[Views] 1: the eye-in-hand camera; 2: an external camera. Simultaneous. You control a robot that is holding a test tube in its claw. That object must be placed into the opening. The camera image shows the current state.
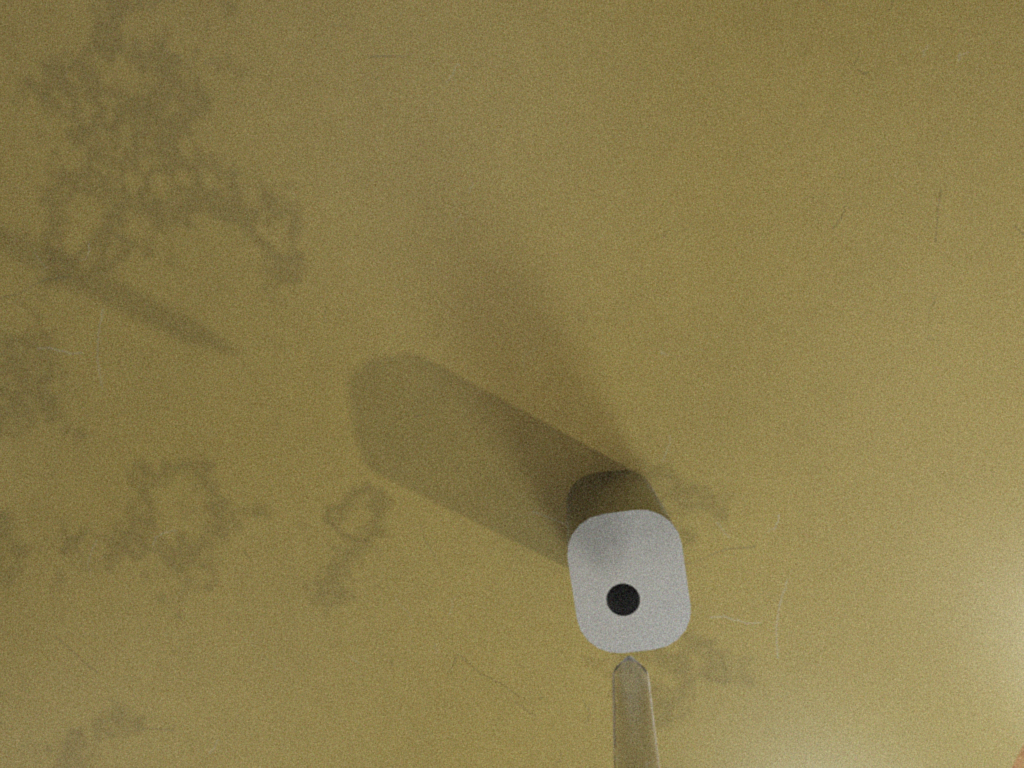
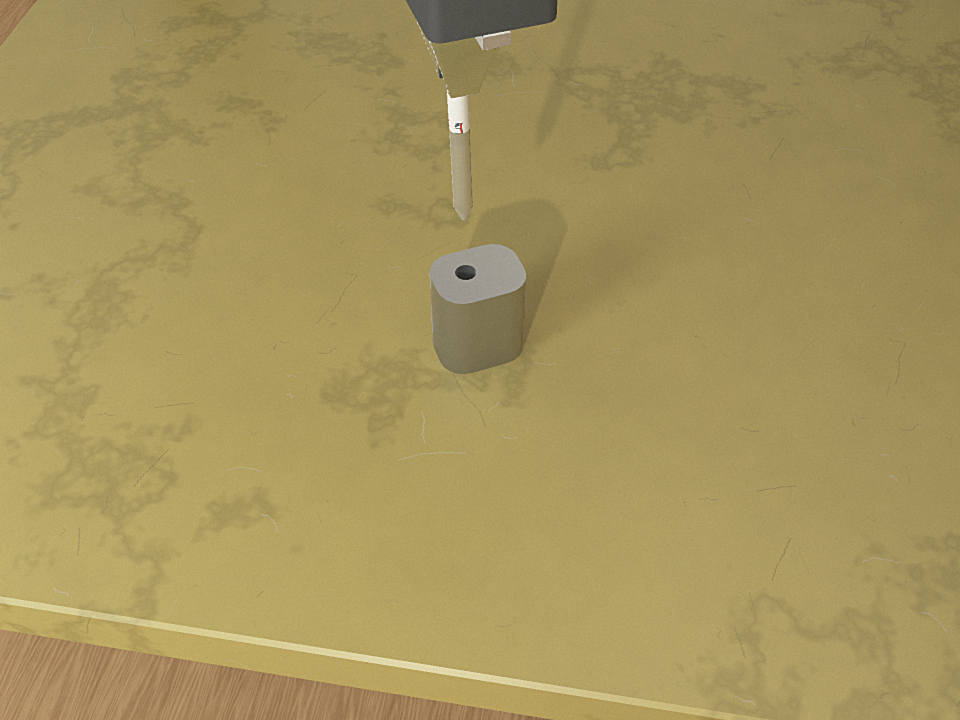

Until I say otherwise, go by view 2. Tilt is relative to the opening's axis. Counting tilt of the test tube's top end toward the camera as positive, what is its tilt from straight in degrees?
-4°
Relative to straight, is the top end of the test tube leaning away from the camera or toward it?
It leans 4 degrees away from the camera.
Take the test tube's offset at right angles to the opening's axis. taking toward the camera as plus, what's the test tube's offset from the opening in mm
-2 mm
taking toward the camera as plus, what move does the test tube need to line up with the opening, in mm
+2 mm
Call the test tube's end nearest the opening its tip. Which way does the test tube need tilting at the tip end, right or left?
Left
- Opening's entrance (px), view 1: [623, 599]
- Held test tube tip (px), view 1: [629, 659]
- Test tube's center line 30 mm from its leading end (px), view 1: [635, 747]
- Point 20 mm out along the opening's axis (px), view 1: [631, 634]
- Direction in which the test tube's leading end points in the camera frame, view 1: [0.14, -0.10, 0.99]
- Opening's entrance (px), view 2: [465, 272]
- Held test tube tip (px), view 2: [463, 218]
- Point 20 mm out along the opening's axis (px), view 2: [465, 240]
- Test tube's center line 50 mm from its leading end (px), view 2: [459, 122]
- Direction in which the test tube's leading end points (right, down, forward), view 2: [0.03, 0.71, 0.70]
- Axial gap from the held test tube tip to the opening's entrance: 32 mm
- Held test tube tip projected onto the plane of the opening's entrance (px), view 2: [464, 270]
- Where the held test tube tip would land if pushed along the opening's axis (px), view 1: [617, 600]
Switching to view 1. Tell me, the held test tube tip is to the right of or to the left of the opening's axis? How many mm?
Left, 2 mm
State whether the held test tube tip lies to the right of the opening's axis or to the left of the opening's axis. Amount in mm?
Left, 2 mm
